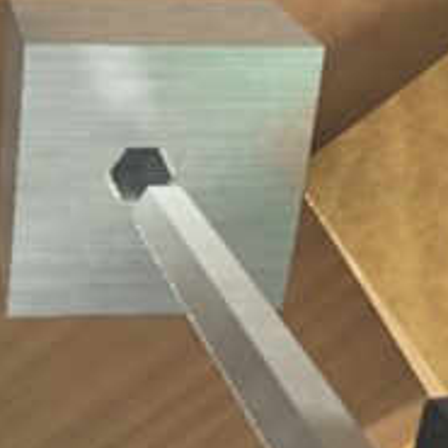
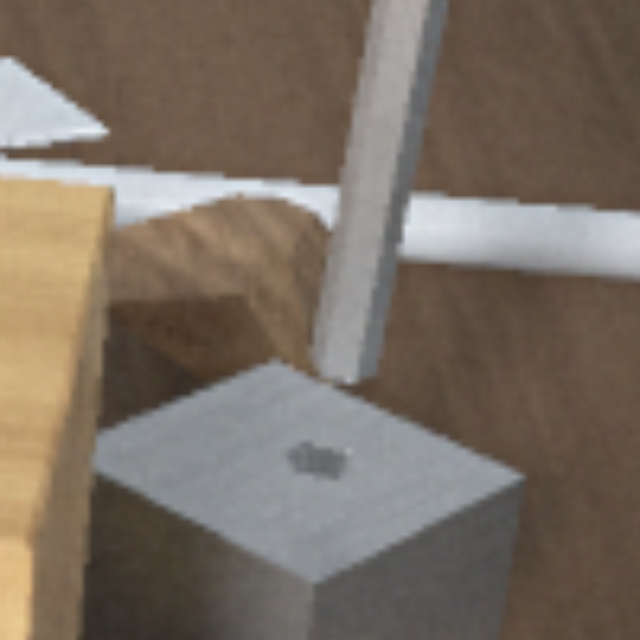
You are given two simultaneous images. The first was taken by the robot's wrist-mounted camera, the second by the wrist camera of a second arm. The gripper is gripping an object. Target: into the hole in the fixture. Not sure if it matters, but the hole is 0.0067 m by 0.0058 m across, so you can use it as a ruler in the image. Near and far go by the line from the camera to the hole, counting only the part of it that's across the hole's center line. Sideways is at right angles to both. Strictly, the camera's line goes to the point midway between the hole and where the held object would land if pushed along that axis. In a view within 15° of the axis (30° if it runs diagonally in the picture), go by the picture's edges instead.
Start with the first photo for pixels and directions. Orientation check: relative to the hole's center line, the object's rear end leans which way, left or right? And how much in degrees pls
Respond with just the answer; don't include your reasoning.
4° right
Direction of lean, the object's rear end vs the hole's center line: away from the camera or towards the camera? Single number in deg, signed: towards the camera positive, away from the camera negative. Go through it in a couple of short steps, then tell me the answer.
If it were straight, the object would be seen about 30° from end-on
It's seen about 27° from end-on
Its rear end leans 30 - 27 = 3° towards the camera, so its tip points away from the camera
Final answer: 3
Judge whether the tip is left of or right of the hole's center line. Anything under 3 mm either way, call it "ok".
ok
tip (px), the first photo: (160, 211)
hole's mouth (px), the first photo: (140, 175)
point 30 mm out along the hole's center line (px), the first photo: (215, 342)
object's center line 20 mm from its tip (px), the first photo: (226, 309)
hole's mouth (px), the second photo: (322, 460)
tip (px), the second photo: (342, 368)
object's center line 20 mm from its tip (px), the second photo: (379, 166)
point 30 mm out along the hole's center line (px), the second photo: (362, 149)
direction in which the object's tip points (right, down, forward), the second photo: [-0.11, 0.85, 0.51]
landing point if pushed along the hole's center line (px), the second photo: (329, 463)
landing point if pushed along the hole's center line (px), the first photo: (140, 168)
